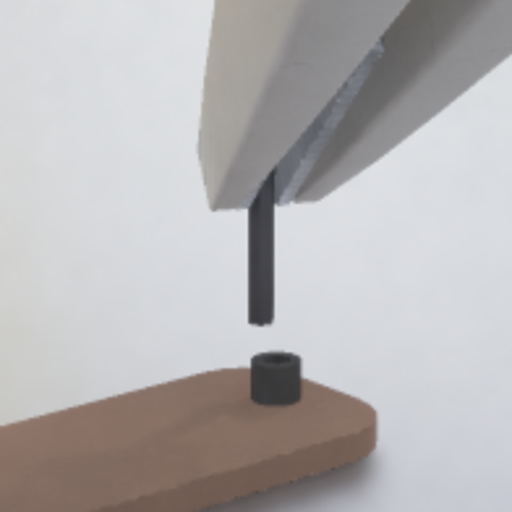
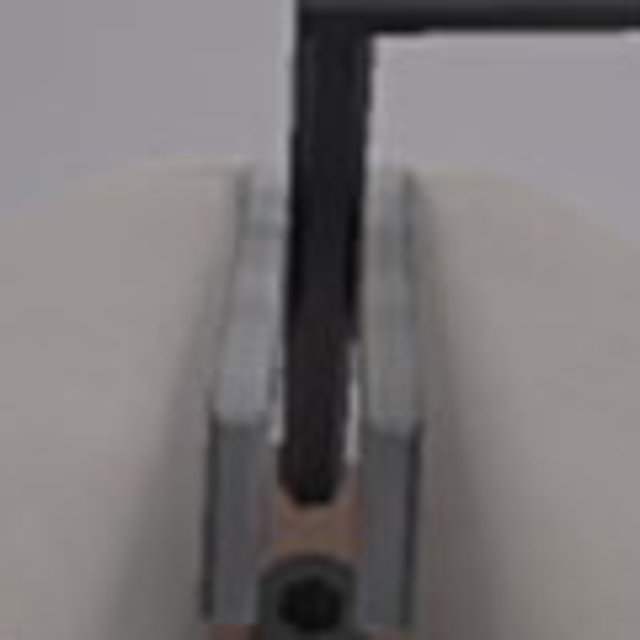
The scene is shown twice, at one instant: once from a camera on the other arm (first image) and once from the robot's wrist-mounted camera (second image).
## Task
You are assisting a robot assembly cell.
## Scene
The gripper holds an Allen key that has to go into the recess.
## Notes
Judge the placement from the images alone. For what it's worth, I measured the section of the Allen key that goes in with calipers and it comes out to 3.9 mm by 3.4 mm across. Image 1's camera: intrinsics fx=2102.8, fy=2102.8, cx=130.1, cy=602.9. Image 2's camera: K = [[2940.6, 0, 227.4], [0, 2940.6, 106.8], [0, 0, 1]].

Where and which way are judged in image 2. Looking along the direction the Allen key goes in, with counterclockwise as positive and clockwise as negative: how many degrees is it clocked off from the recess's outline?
-17°
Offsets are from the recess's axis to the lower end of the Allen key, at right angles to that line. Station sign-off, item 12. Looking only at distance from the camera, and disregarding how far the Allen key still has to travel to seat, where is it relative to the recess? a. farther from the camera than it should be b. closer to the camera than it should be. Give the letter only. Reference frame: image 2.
a
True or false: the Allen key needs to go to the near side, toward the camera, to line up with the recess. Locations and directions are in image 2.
True
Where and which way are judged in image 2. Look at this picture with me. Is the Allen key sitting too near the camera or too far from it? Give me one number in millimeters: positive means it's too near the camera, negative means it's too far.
-5.8 mm
